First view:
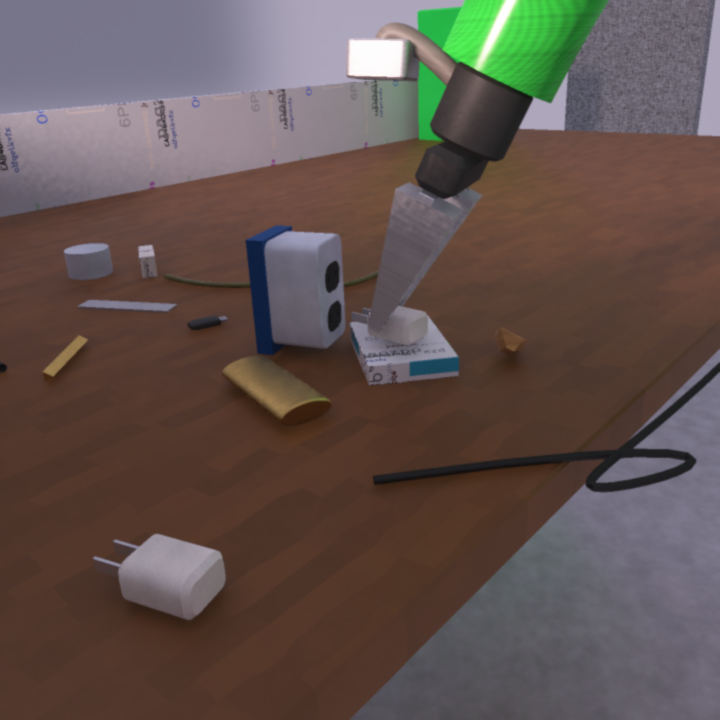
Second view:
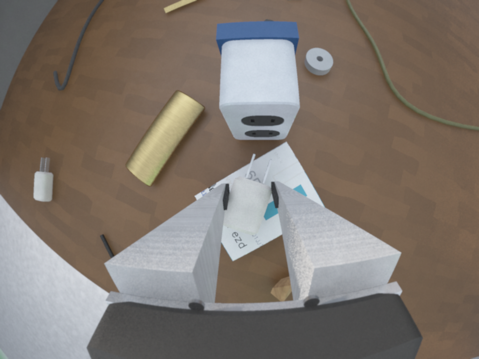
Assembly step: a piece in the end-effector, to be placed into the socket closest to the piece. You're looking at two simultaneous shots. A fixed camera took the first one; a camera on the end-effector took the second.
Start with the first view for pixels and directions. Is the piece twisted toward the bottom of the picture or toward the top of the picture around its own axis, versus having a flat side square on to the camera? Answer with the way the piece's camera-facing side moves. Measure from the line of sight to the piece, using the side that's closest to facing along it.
down
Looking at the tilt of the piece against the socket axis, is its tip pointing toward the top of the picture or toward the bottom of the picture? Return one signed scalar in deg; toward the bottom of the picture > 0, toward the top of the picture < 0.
-6.7
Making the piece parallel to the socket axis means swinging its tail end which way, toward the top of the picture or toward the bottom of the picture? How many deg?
up, 6.7°
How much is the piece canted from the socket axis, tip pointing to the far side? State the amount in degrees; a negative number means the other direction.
17.1
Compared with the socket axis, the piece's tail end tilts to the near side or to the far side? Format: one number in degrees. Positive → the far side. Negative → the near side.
-17.1
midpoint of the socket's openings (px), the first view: (334, 316)
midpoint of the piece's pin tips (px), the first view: (357, 314)
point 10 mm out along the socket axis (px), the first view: (347, 317)
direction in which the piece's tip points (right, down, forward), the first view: [-0.77, -0.22, 0.60]
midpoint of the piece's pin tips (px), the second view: (262, 157)
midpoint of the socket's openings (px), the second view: (262, 133)
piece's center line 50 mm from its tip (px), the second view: (240, 221)
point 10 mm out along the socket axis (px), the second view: (262, 146)
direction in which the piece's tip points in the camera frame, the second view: [0.32, -0.95, 0.02]
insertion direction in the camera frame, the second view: [0.01, -1.00, 0.05]
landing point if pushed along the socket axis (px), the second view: (262, 132)
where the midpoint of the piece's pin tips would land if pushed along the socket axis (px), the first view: (334, 312)
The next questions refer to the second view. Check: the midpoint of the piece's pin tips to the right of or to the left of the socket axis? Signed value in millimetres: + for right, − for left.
0.1
